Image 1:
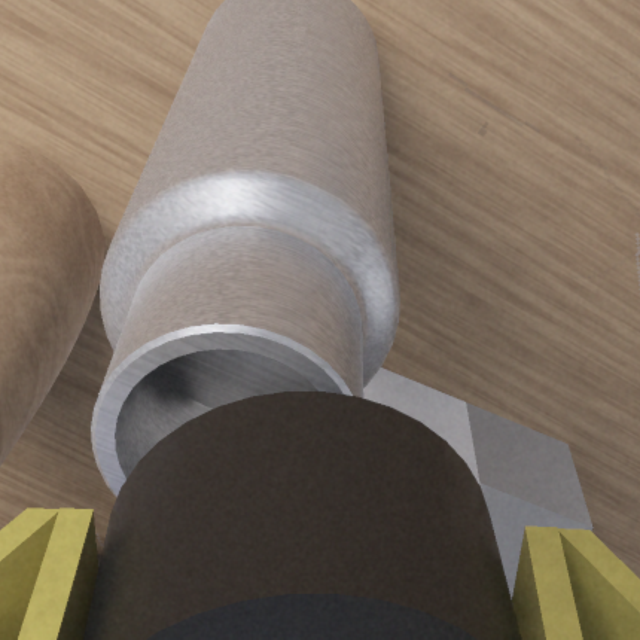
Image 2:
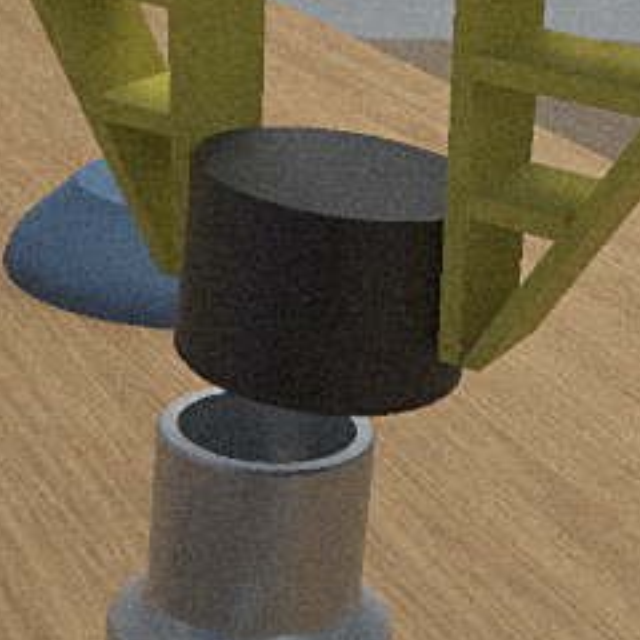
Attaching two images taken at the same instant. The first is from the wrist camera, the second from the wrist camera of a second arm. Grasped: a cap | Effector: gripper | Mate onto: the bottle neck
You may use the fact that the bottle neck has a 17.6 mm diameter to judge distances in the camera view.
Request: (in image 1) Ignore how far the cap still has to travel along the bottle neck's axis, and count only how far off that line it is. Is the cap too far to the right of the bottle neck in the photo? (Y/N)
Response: Y

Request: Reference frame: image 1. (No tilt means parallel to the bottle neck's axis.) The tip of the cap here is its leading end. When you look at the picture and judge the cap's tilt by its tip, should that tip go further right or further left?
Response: The tip should go further right.

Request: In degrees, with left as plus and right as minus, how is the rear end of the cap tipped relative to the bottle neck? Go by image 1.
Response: -3°

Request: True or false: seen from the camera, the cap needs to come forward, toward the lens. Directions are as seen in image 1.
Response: True

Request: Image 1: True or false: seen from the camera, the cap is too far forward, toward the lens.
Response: False
